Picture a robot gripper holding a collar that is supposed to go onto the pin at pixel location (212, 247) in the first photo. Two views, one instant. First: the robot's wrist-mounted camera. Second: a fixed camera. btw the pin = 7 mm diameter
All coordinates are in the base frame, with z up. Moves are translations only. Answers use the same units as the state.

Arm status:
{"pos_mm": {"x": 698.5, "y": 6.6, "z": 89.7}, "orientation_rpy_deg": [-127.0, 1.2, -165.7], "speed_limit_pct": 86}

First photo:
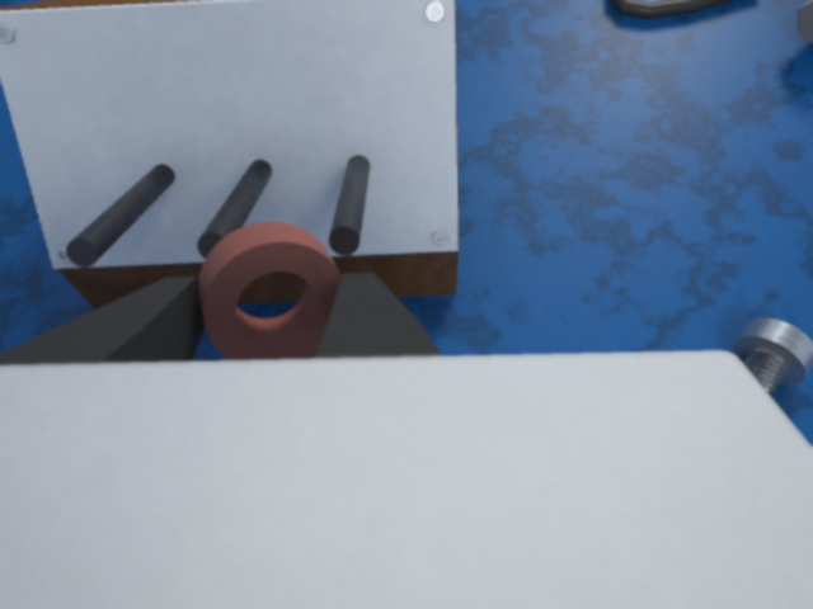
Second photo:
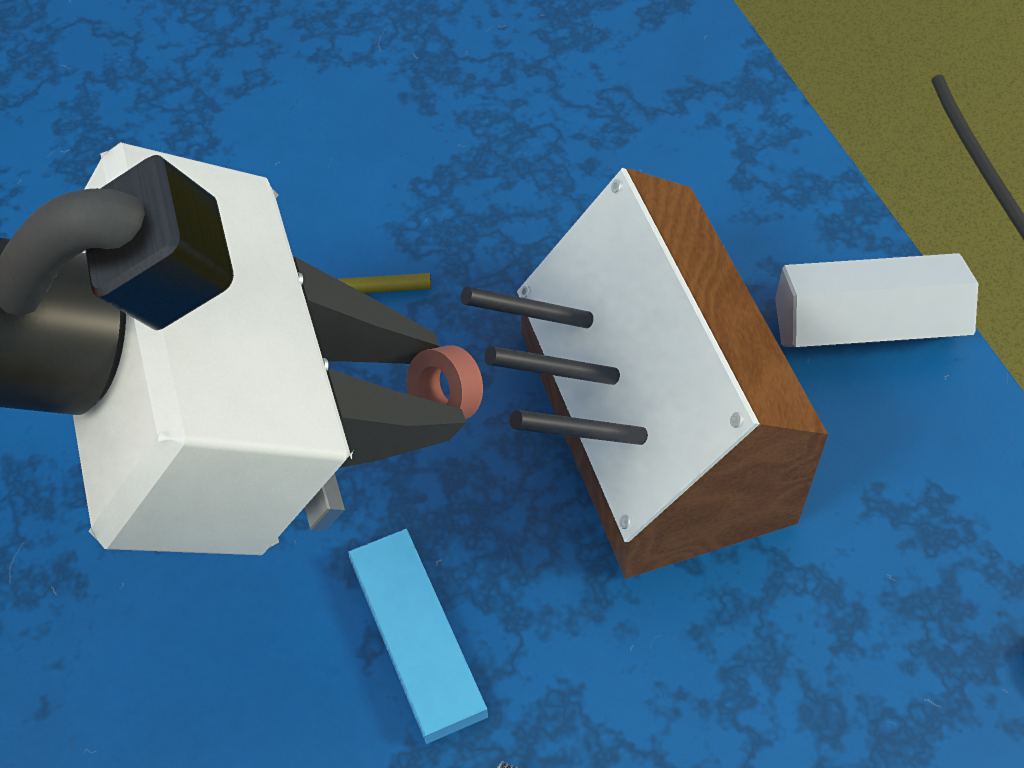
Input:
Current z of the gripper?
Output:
89.7 mm
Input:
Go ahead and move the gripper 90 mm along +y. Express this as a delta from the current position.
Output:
{"x": 0.0, "y": 90.0, "z": 0.0}
